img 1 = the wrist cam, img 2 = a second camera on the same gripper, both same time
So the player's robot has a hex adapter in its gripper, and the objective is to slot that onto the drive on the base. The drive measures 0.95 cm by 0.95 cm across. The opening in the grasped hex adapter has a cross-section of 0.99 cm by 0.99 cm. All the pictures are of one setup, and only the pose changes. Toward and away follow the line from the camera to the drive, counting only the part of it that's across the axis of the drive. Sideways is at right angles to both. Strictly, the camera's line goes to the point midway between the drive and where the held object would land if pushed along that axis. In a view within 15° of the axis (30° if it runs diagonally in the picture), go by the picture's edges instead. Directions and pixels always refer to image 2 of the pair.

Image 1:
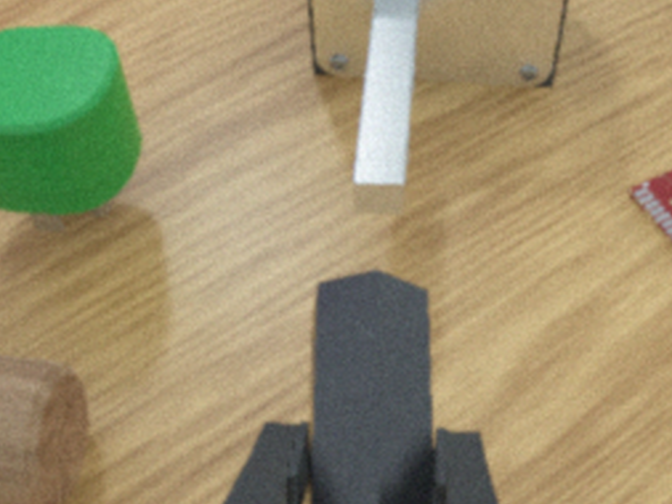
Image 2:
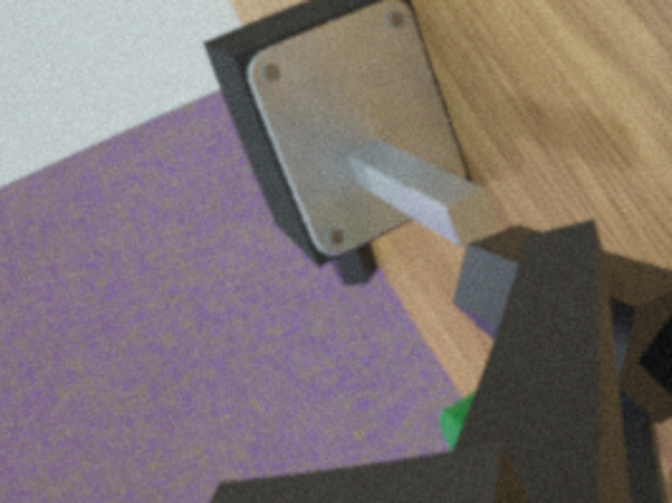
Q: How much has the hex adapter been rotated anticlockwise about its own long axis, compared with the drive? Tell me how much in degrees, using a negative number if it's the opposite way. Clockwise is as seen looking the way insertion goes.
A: 21
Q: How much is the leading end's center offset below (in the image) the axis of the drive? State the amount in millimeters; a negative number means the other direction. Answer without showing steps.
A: 7.5
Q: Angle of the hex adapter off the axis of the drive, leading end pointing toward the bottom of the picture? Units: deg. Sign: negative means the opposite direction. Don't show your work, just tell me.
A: 5
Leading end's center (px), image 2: (503, 281)

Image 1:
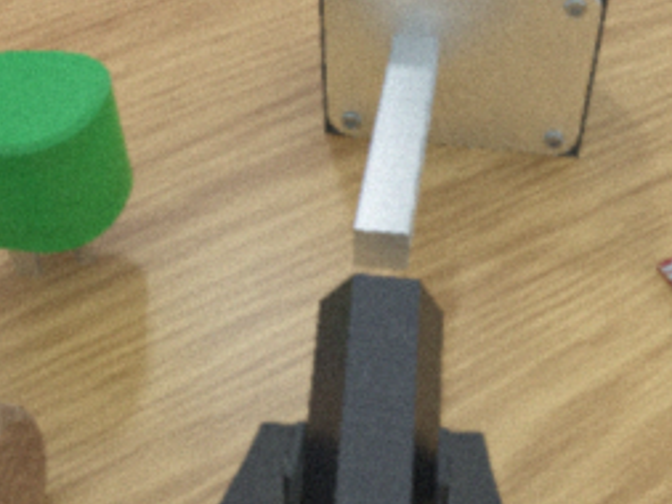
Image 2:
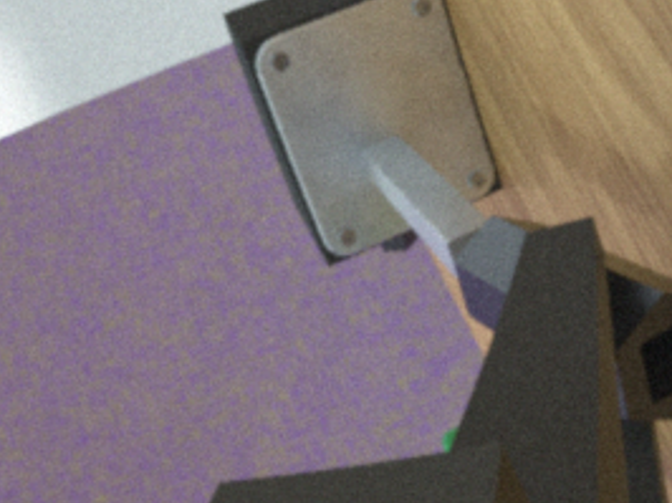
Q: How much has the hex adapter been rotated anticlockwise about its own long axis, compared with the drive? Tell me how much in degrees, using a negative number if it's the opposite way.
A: -6
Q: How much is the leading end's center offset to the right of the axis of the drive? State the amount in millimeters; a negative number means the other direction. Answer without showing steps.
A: 1.6
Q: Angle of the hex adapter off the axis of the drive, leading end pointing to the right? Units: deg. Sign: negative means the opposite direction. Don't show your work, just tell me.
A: -8
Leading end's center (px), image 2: (504, 268)

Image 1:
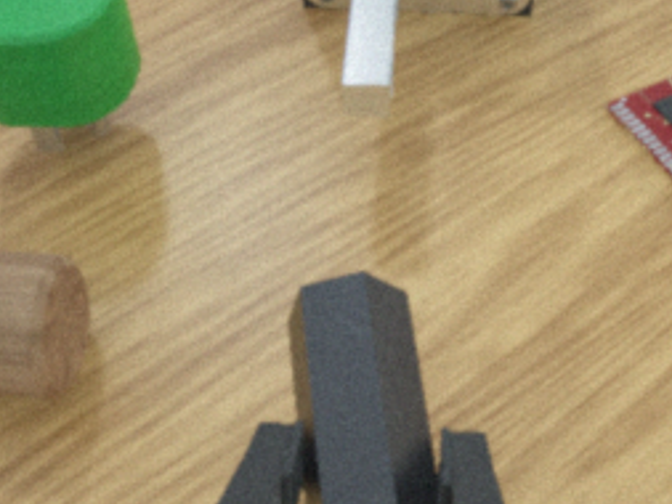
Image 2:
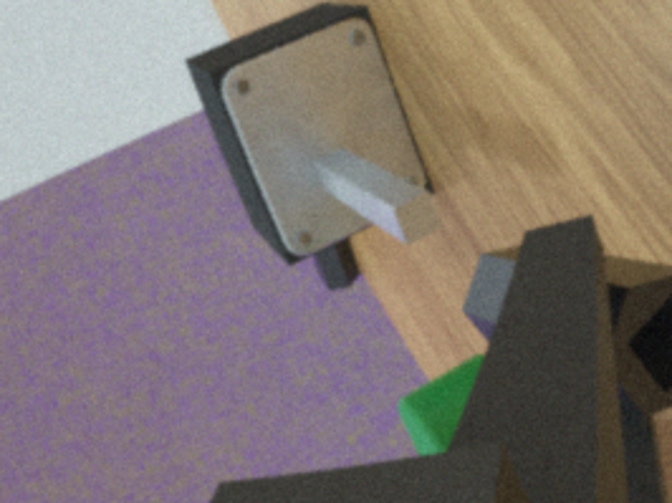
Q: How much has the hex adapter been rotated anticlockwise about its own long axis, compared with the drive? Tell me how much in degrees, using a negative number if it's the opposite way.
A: 13
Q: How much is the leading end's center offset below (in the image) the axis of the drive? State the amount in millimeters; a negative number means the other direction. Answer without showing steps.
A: 3.8
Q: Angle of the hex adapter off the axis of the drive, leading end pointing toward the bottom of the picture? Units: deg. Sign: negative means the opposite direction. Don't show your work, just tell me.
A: 6
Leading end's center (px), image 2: (514, 297)
